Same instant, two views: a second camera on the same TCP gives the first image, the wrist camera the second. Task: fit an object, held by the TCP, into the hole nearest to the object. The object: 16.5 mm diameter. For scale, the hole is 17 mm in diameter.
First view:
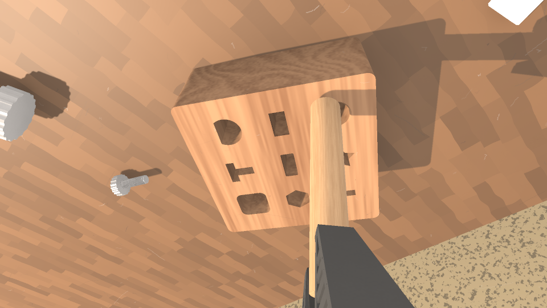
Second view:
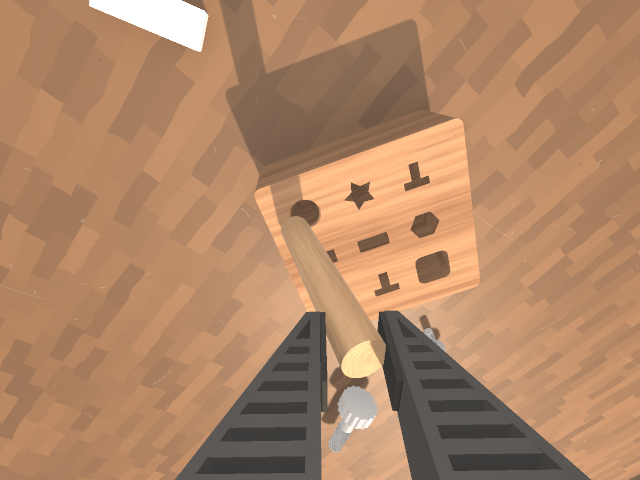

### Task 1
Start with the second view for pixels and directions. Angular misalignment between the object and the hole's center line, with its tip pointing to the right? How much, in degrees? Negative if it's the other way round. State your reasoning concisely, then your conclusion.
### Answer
Tip at (294, 229)
50 mm back along its center line: (319, 275)
If it were straight, that would be at (298, 276)
The difference has a component of 21.8 px to the right
At about 2.21 px/mm, that's 21.8 / 2.21 = 9.9 mm
Its back end leans asin(9.9 / 50) = 11° that way, so its tip points to the left
=> -11
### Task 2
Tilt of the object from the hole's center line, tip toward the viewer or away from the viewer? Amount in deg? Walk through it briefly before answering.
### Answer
Tip at (294, 229)
50 mm back along its center line: (319, 275)
If it were straight, that would be at (298, 276)
The difference has a component of 2.3 px away from the viewer
At about 1.85 px/mm, that's 2.3 / 1.85 = 1.2 mm
Its back end leans asin(1.2 / 50) = 1° that way, so its tip points toward the viewer
=> 1 degree toward
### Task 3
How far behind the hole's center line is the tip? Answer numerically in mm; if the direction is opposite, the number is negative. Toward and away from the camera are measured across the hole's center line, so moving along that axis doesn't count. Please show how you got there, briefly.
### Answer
The second view: tip at (294, 229), hole at (305, 213)
The first view: tip at (325, 108), hole at (335, 115)
Let g be the gap along the axis, d the offset away from the second view's camera, and s the offset to the right in the second view
s ≈ -7.1 mm
In the second view it looks 8.0 mm out along the axis: 0.39 g + 0.92 d + 0.04 s = 8.0
In the first view it looks -5.1 mm out along the axis: 0.56 g - 0.25 d + 0.79 s = -5.1
Solving: g = 4.1 mm, d = 7.2 mm
=> 7.2
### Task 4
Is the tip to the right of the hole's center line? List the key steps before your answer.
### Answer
Tip at (294, 229), hole at (305, 213)
Gap along the axis ≈ 4.1 mm
Pushed straight in, it lands at (294, 226)
Its miss has a component of 11.9 px to the left
Scale that way ≈ 1.68 px/mm
Offset = 11.9 / 1.68 = 7.1 mm
=> no
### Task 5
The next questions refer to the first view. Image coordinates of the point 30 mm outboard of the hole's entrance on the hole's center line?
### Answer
(341, 147)
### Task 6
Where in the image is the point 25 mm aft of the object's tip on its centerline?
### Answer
(326, 141)
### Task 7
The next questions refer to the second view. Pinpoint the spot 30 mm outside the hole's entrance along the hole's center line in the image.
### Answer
(308, 236)
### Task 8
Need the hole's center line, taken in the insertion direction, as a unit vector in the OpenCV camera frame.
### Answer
[-0.10, -0.46, 0.88]
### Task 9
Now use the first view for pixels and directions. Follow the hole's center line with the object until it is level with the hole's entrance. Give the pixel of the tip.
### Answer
(324, 104)
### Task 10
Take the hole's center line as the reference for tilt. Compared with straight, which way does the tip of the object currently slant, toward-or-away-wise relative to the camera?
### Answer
Toward the camera
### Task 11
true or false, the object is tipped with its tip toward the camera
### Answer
true
